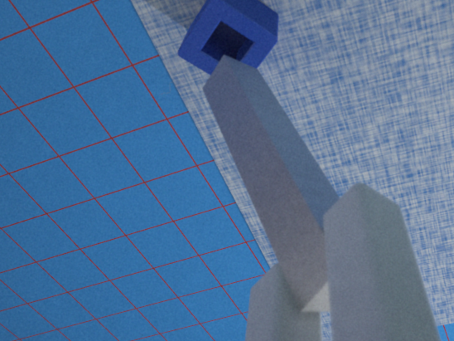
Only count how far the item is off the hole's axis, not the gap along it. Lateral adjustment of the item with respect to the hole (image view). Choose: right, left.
Left

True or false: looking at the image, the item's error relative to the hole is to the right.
True

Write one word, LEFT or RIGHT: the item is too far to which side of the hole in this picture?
RIGHT

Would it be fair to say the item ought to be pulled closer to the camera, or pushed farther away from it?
pulled

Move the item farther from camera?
No

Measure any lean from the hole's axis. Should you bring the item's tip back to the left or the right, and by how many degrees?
The right, 23°
